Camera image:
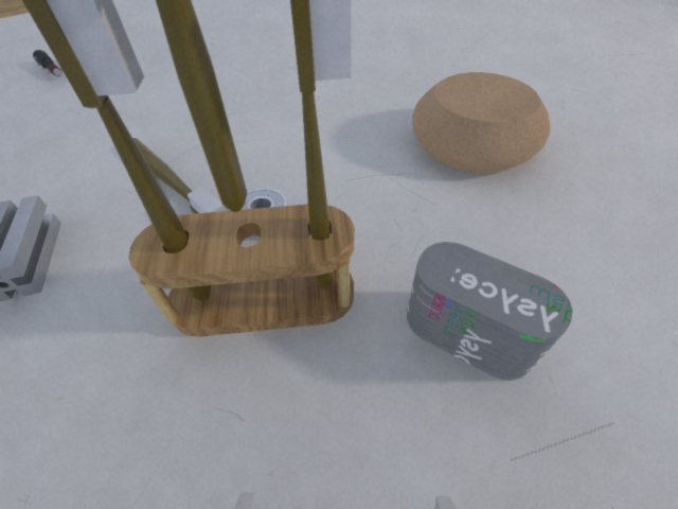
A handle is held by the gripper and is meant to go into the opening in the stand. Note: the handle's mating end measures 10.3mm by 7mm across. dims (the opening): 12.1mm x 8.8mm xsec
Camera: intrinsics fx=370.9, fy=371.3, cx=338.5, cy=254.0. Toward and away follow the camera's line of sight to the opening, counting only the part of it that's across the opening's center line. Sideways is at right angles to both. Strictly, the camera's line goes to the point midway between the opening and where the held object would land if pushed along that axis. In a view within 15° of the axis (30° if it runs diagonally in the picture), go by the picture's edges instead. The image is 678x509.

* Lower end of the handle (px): (237, 205)
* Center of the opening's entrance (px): (248, 234)
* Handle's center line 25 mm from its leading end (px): (217, 141)
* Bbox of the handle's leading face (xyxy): [229, 199, 244, 212]
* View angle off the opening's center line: 46 degrees
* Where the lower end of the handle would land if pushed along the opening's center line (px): (246, 234)
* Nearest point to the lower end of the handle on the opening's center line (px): (239, 205)
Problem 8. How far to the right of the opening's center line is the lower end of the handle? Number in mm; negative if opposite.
-0.8
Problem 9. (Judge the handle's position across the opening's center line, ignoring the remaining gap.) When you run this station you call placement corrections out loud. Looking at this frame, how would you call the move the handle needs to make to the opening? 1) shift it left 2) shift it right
2
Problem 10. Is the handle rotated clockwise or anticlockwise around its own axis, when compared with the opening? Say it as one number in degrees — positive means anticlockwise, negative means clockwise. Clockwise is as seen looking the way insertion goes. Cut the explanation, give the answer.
-21
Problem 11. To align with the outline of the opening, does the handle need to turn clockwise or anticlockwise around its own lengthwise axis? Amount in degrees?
Anticlockwise, 21 degrees
